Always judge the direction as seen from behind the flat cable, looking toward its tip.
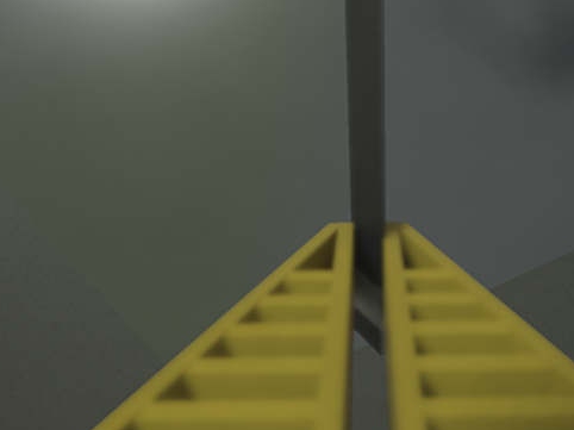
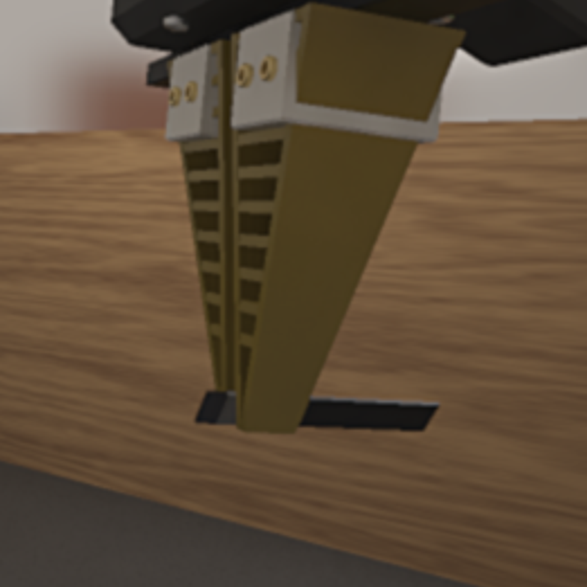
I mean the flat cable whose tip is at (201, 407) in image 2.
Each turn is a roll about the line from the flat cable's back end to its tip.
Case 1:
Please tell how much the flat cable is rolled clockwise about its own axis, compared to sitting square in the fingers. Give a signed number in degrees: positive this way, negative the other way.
-32
